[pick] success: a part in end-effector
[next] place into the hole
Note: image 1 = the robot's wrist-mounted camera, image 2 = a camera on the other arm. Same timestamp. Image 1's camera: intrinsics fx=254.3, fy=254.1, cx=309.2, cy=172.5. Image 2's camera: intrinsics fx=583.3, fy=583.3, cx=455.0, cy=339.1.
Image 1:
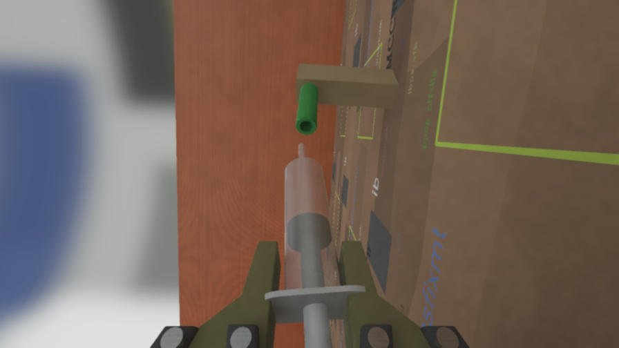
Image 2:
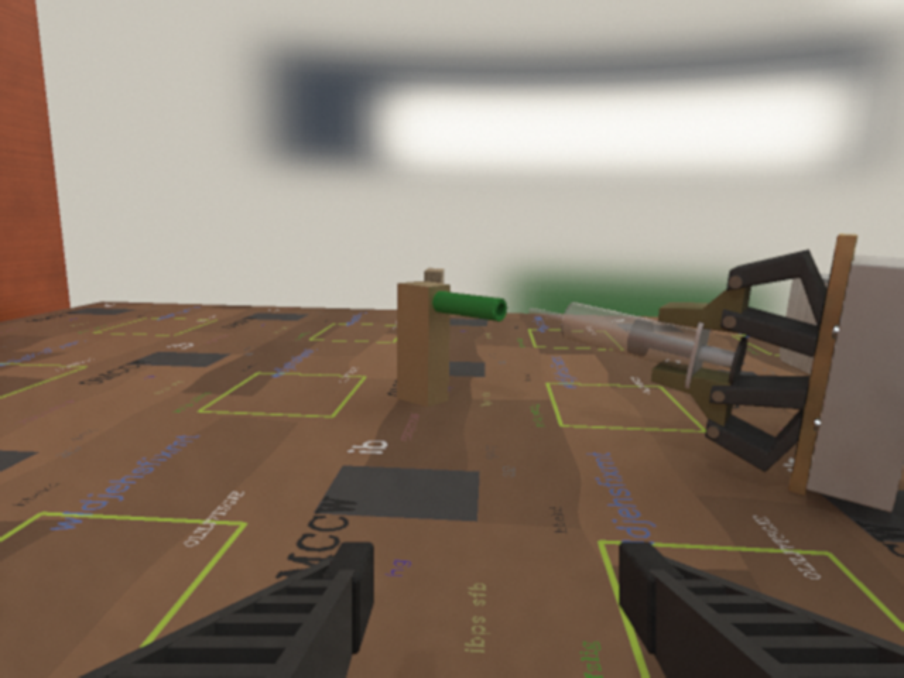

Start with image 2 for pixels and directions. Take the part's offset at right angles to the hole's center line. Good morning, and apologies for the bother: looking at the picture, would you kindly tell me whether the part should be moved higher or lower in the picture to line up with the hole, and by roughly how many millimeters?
Lower, by 1.4 mm
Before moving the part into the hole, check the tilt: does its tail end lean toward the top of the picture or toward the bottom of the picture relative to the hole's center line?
Down
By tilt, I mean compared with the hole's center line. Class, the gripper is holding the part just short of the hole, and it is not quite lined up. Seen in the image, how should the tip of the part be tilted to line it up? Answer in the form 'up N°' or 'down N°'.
down 6°
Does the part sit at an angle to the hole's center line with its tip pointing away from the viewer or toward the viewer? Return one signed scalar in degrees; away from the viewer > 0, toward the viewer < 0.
-6
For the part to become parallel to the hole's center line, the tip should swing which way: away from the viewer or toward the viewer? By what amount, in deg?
Away, 6°
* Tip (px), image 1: (301, 145)
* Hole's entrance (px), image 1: (306, 126)
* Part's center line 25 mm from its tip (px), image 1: (304, 178)
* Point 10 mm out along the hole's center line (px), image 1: (305, 137)
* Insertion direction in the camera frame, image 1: [0.04, -0.71, 0.71]
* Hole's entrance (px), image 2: (501, 310)
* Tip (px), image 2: (530, 310)
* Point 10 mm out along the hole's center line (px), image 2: (517, 312)
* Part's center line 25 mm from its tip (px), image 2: (578, 322)
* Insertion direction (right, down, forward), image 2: [-0.77, -0.14, 0.62]
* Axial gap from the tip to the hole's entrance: 17.2 mm
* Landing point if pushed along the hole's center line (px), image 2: (501, 307)
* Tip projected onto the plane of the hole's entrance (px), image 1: (303, 126)
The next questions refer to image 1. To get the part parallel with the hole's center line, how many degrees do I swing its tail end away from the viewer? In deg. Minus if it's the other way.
+5
